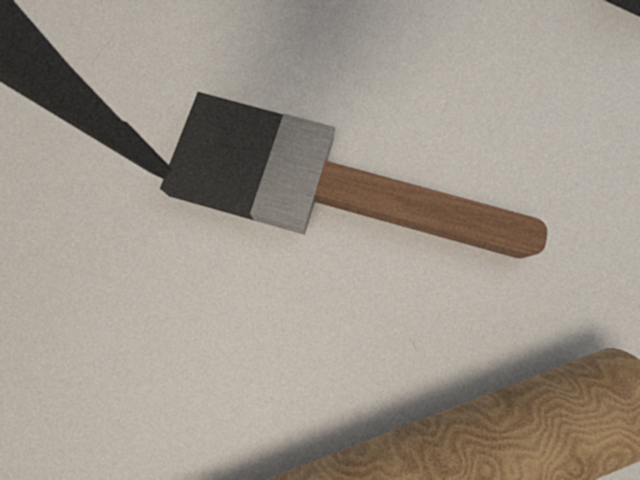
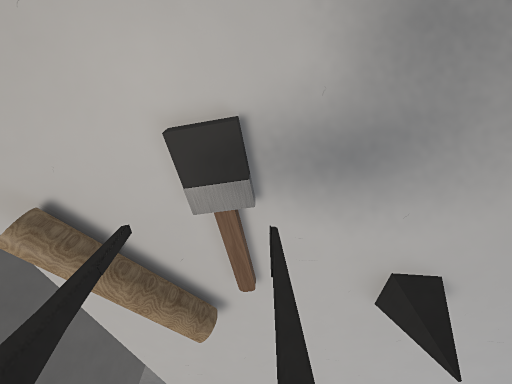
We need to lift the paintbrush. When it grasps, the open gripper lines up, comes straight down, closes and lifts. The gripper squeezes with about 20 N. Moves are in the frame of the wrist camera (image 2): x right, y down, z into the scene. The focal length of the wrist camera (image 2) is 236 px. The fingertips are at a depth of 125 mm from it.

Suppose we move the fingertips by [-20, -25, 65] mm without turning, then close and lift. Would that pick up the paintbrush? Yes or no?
No
